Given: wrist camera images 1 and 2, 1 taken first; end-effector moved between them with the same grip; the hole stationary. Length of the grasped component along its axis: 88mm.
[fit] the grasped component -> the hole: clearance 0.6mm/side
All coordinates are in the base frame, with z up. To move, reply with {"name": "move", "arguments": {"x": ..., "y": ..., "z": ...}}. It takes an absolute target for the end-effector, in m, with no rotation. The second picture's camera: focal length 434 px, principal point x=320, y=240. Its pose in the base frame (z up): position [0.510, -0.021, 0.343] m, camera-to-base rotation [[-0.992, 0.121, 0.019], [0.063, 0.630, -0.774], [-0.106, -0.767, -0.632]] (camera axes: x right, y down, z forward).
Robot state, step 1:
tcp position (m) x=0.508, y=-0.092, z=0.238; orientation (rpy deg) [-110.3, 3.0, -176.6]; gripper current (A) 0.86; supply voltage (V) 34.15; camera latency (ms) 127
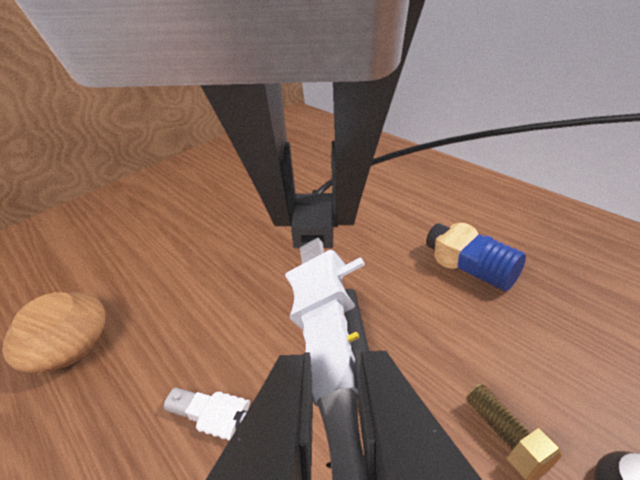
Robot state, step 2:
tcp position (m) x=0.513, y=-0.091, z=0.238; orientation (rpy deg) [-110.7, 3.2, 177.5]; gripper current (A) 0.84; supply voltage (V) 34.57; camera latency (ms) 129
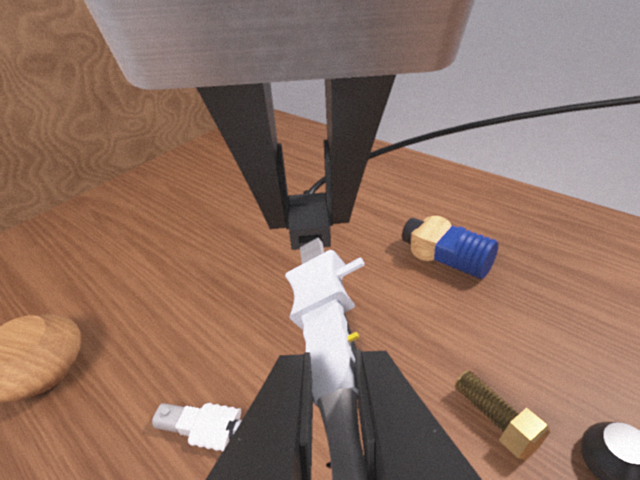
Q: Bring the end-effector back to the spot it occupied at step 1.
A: {"name": "move", "arguments": {"x": 0.508, "y": -0.092, "z": 0.238}}
